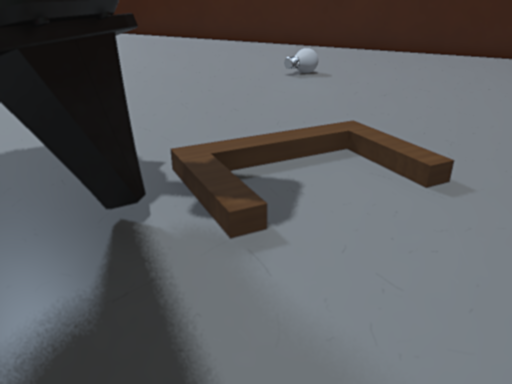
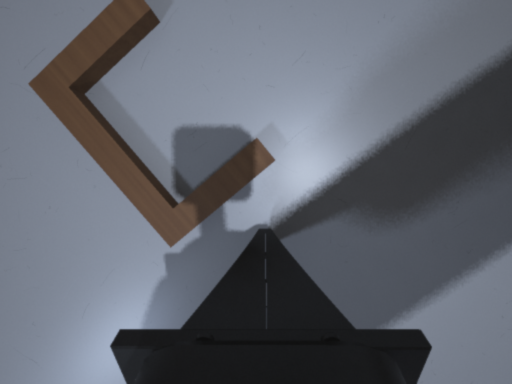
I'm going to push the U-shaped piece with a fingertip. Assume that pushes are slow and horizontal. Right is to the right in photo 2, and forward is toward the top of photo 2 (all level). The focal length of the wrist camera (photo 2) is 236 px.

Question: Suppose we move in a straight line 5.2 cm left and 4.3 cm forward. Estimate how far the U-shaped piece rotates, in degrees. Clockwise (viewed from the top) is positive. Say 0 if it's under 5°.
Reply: 0

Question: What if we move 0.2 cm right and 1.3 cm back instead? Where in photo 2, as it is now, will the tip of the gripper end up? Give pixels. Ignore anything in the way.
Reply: [269, 261]

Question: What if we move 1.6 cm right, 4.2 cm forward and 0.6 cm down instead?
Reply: [294, 161]

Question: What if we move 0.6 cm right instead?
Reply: [276, 239]

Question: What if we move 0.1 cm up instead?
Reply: [265, 239]
